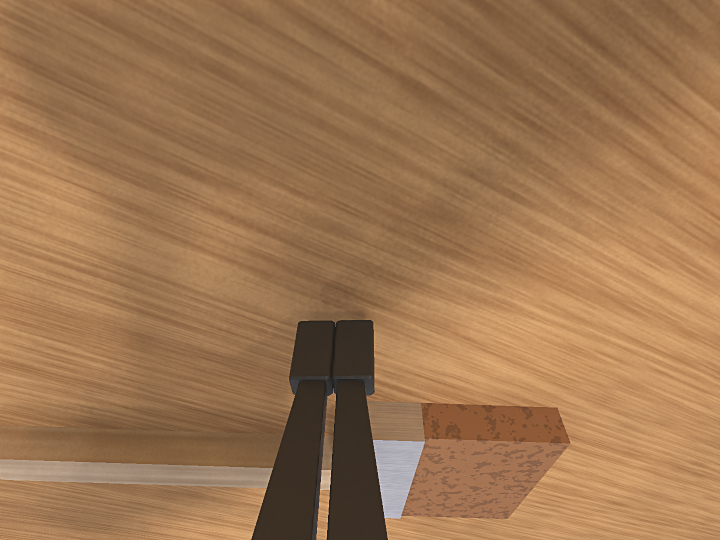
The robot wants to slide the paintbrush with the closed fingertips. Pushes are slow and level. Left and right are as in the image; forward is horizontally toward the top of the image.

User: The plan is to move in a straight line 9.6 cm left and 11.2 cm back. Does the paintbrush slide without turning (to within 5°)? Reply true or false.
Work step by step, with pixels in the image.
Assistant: The push goes from [336, 329] to [125, 493].
In the image, it goes mostly left.
The center of mass is at [341, 464]. Projected to the push's height, it's at [341, 459].
The push's line passes above the center of mass.
Pushing left, above the center of mass, turns it counterclockwise.
Answer: false
